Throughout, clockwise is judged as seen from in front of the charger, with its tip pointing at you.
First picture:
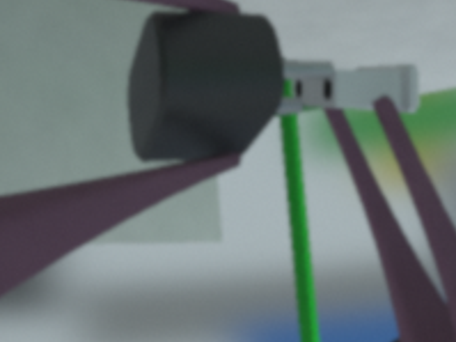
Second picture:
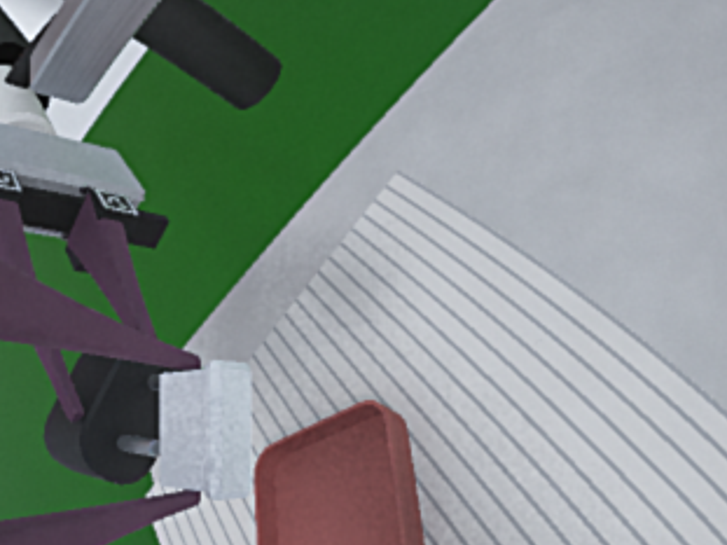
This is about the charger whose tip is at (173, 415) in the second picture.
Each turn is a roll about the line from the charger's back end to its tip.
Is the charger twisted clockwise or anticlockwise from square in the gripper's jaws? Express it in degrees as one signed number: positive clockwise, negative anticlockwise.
28
